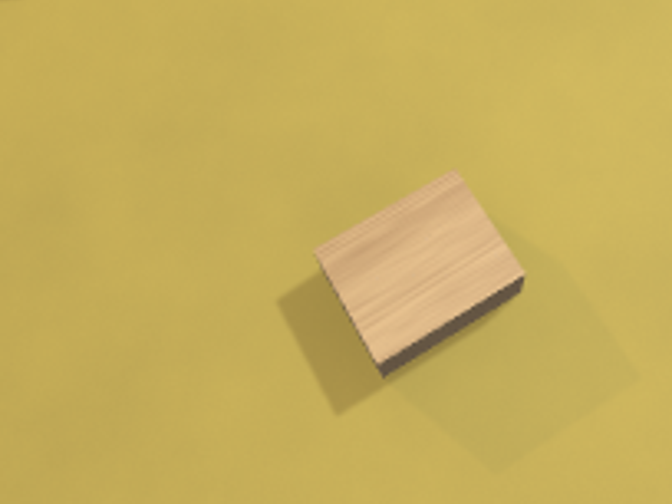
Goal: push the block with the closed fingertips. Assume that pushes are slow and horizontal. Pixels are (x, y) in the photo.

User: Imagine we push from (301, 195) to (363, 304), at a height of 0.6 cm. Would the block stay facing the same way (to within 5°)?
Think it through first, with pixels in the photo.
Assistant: In the photo, it goes mostly down.
The center of mass is at (419, 271).
The push's line passes left of the center of mass.
Pushing down, left of the center of mass, turns it counterclockwise.
Answer: No.
